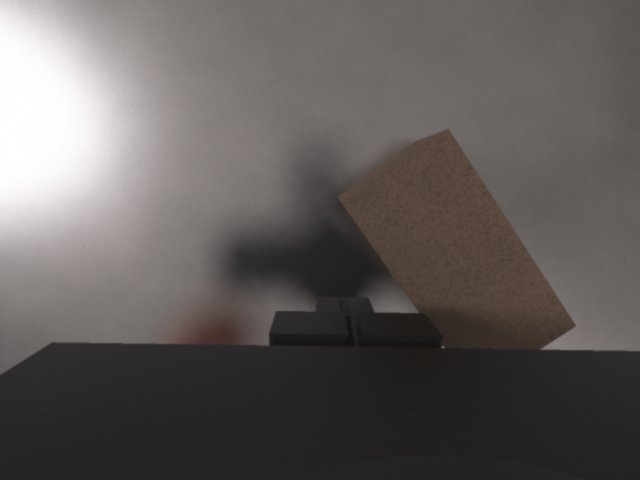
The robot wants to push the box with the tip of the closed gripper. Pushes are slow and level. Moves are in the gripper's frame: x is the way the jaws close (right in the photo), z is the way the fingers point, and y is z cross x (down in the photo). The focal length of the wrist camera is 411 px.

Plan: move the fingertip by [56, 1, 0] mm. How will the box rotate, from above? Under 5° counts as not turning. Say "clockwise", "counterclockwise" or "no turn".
counterclockwise

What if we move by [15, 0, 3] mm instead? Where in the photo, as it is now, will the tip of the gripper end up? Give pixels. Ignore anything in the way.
[381, 319]

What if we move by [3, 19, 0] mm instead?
[348, 370]
